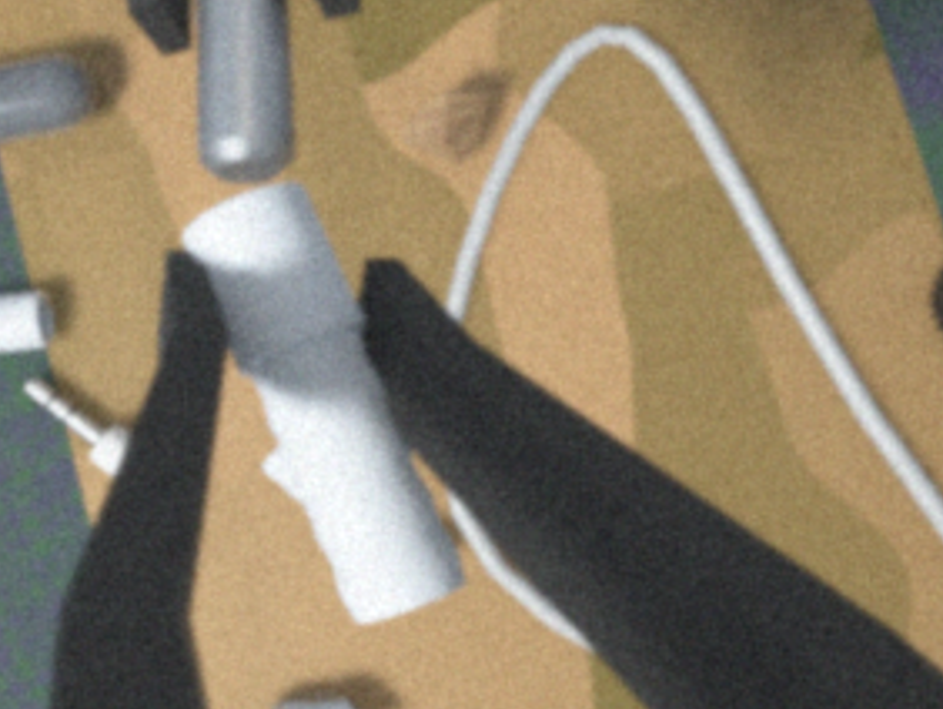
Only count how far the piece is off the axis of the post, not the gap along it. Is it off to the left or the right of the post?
left

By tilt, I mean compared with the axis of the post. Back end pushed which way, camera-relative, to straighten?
Toward the camera.

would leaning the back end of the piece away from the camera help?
no

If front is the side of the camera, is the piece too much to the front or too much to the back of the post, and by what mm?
Too much to the back, 4 mm.

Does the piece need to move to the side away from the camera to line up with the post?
No

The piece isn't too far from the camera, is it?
Yes, it is.

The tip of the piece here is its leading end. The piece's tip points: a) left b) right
a
